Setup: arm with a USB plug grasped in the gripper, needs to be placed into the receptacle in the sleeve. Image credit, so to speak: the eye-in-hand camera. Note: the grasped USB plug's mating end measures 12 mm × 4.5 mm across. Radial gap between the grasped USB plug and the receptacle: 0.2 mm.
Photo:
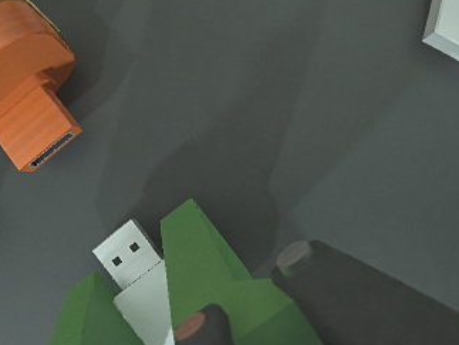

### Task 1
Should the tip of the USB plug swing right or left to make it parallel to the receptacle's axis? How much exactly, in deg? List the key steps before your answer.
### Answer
Tip at (113, 234)
20 mm back along its center line: (165, 302)
If it were straight, that would be at (163, 303)
The difference has a component of 2.1 px right
At about 4.28 px/mm, that's 2.1 / 4.28 = 0.5 mm
Its back end leans asin(0.5 / 20) = 1° that way, so its tip points left
Answer: Right, 1°
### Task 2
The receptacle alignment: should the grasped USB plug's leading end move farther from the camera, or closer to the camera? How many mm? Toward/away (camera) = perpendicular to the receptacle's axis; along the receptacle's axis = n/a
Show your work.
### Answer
Tip at (113, 234), receptacle at (51, 149)
Gap along the axis ≈ 25.6 mm
Pushed straight in, it lands at (49, 149)
Its miss has a component of 1.6 px closer to the camera
Scale that way ≈ 1.04 px/mm
Offset = 1.6 / 1.04 = 1.5 mm
Answer: Farther, 1.5 mm
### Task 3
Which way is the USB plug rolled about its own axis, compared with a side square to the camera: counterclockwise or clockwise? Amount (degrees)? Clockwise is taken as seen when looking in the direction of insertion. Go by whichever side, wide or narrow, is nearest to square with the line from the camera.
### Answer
Counterclockwise, 14°
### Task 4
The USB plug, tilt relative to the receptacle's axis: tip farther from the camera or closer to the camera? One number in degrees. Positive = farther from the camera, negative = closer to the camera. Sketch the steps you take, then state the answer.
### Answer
If it were straight, the USB plug would be seen about 87° from end-on
It's seen about 83° from end-on
Its back end leans 87 - 83 = 4° closer to the camera, so its tip points farther from the camera
Answer: 4
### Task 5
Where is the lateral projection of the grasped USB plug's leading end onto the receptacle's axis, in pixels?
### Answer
(114, 234)
